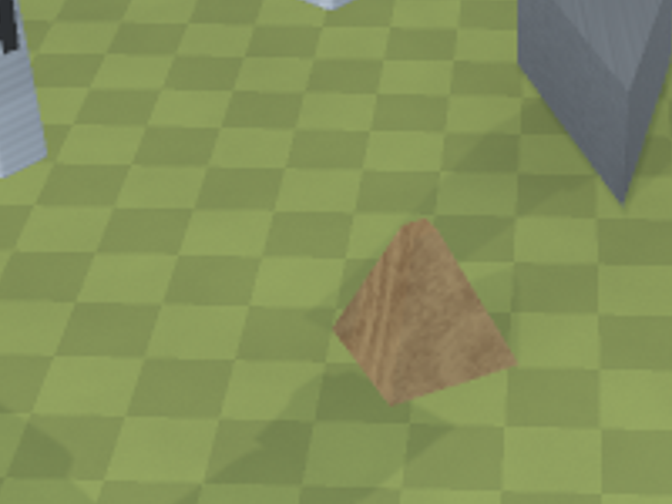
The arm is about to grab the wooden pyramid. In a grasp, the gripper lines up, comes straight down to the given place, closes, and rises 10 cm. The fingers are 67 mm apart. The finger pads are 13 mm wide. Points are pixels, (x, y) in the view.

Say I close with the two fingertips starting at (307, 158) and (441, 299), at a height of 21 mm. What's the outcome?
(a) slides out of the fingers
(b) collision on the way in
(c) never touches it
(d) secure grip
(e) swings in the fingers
d
